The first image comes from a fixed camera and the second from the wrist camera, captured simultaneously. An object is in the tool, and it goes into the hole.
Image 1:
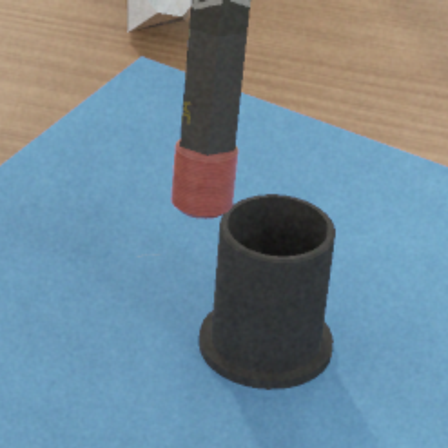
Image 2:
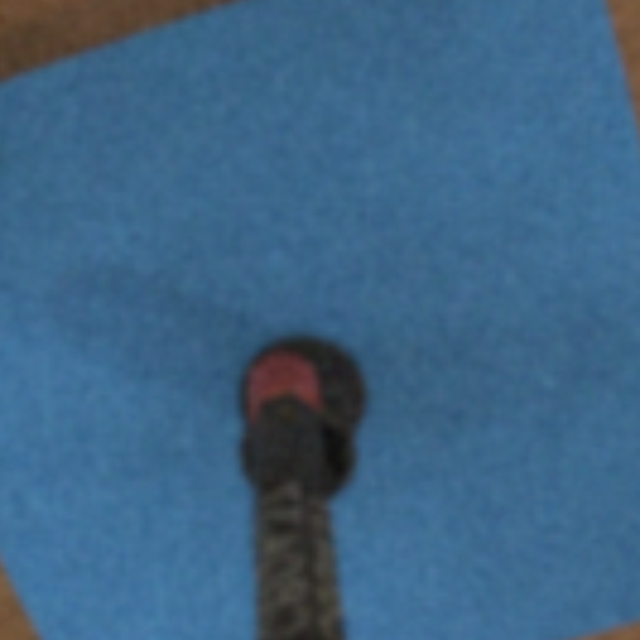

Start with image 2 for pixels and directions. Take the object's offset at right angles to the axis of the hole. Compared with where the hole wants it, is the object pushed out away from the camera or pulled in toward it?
Pulled in
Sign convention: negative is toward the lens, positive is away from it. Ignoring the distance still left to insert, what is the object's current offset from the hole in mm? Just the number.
-18.1
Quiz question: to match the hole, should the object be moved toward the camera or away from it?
Away from it
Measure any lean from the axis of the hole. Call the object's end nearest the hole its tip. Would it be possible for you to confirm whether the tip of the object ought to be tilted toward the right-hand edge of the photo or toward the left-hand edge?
It ought to be tilted toward the right-hand edge.
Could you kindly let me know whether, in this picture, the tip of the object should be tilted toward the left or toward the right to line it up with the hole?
The tip should be tilted toward the right.
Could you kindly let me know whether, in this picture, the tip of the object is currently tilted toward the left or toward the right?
The tip is tilted toward the left.
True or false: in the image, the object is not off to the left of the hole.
False
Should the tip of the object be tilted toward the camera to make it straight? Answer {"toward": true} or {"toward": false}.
{"toward": false}
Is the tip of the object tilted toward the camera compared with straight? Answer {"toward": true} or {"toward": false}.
{"toward": true}
